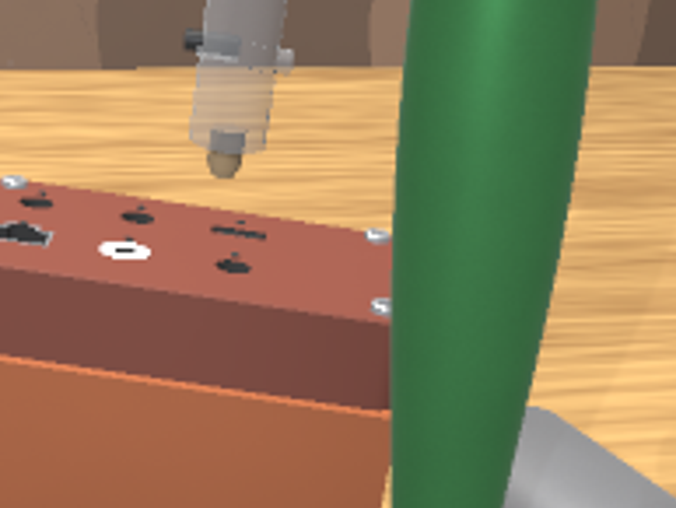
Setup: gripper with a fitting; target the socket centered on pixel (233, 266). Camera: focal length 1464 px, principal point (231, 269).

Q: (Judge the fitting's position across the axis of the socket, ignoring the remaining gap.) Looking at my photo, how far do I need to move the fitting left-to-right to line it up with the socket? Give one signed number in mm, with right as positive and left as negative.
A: +4.9 mm
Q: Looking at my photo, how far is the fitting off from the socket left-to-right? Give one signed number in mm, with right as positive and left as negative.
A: -4.9 mm
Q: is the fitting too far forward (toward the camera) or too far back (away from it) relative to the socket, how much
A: too far back, 9.8 mm
